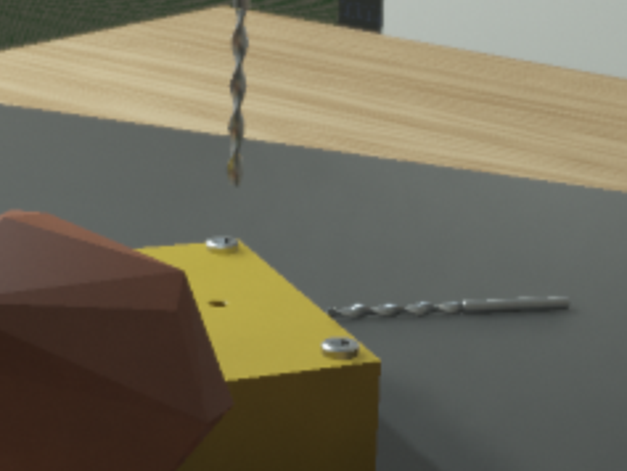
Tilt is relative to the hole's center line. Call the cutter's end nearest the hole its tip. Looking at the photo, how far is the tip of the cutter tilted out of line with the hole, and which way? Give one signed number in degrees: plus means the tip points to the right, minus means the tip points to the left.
-2°
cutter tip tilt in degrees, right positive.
-2
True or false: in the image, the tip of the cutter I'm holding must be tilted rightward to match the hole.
True
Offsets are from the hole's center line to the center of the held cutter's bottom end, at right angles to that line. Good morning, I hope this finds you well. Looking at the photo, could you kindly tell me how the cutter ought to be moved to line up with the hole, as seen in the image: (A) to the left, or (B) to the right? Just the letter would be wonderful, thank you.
A
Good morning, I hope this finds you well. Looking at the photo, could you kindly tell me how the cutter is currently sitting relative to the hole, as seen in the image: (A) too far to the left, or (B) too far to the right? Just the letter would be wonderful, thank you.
B
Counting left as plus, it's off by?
-2.7 mm
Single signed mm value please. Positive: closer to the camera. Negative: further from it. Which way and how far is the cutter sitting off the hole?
-3.8
